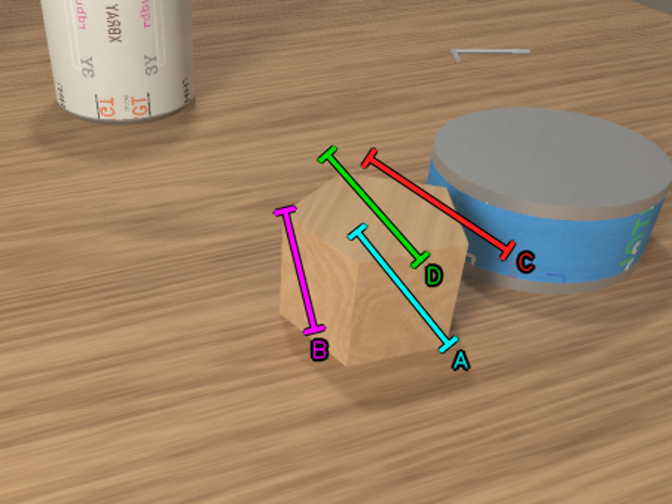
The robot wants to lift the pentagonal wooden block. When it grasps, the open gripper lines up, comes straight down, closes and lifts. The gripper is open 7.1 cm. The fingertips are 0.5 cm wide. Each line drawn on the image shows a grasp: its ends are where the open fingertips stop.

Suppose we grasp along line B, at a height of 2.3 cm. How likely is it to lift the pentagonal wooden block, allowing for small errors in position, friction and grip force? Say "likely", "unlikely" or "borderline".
unlikely
